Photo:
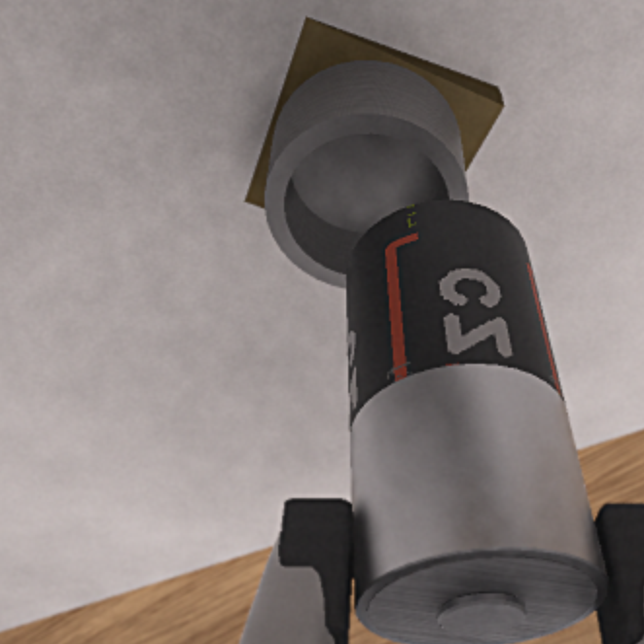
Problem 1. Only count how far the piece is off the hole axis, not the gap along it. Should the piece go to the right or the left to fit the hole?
It should go to the left.

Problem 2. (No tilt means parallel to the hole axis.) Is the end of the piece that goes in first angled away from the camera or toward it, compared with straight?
toward

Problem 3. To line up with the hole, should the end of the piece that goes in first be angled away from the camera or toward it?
away

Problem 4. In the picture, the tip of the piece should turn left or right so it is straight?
right

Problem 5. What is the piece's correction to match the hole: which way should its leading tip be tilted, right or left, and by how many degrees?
Right, 2 degrees

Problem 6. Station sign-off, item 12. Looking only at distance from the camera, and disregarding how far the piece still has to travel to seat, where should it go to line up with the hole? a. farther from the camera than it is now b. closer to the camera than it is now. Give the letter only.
a

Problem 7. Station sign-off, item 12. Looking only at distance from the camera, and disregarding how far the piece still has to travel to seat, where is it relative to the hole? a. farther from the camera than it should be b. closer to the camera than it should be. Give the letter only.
b

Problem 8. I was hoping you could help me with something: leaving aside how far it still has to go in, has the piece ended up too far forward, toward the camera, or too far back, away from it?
forward
